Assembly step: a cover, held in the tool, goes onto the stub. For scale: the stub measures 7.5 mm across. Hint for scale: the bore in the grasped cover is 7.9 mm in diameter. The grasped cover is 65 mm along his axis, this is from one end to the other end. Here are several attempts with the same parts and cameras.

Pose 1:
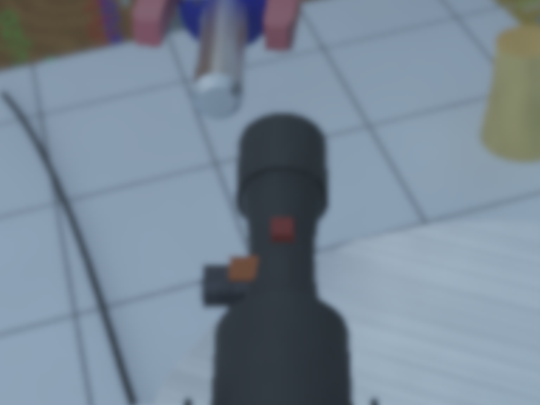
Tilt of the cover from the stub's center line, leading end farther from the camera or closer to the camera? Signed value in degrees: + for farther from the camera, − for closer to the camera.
-9

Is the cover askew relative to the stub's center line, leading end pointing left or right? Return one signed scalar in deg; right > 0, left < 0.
0

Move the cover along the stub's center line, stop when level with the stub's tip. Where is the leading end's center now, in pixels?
(282, 99)

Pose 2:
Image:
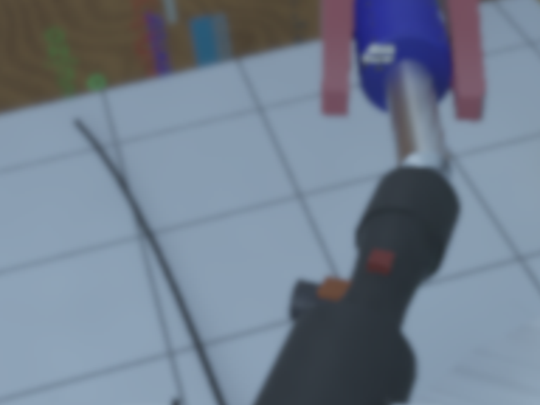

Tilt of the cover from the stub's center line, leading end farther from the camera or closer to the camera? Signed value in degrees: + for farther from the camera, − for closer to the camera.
5

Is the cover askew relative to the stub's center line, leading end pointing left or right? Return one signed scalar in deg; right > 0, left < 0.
18

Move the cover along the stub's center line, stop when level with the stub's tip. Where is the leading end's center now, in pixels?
(413, 179)

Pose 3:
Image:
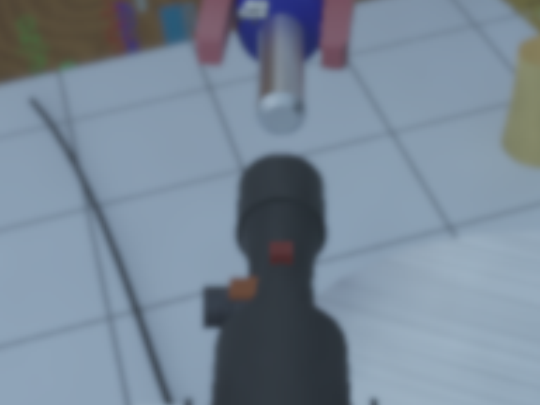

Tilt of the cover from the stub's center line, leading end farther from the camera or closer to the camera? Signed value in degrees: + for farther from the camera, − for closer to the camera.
0

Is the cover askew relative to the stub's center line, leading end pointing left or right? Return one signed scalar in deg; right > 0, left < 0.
0

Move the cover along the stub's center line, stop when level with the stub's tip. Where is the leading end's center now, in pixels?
(281, 118)

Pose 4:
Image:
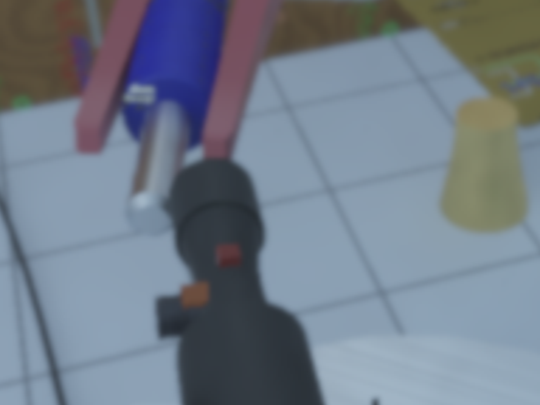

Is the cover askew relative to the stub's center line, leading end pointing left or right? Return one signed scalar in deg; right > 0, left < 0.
-9

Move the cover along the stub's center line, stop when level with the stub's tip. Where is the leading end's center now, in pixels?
(213, 175)

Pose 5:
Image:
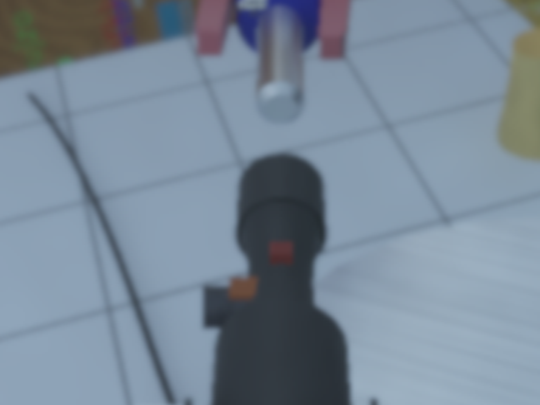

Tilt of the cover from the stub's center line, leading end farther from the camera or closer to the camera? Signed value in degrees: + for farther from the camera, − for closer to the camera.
0

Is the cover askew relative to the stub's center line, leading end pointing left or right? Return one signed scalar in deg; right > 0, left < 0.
0

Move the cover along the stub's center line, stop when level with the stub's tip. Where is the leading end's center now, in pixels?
(280, 107)

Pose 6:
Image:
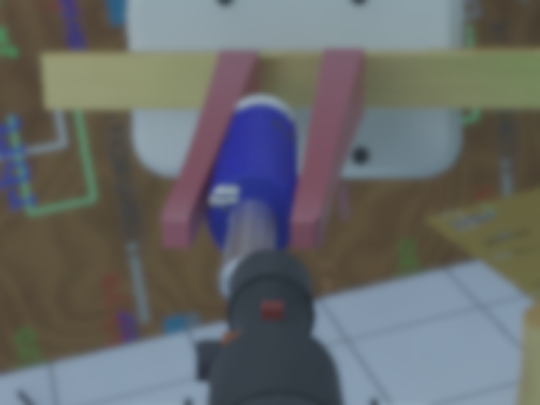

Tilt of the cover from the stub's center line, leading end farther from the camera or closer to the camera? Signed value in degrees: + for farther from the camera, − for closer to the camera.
2

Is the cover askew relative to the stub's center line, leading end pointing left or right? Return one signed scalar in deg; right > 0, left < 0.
-2

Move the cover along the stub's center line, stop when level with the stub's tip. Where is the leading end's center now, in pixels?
(269, 285)
